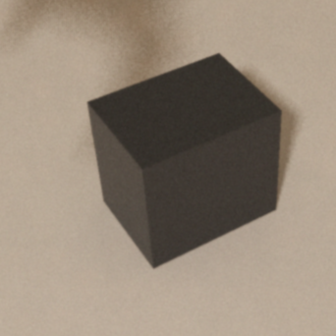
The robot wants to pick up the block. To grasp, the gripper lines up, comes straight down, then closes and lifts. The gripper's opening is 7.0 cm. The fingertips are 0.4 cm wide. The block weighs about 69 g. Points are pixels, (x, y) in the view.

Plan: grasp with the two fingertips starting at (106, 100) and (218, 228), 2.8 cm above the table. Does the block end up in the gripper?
Yes.
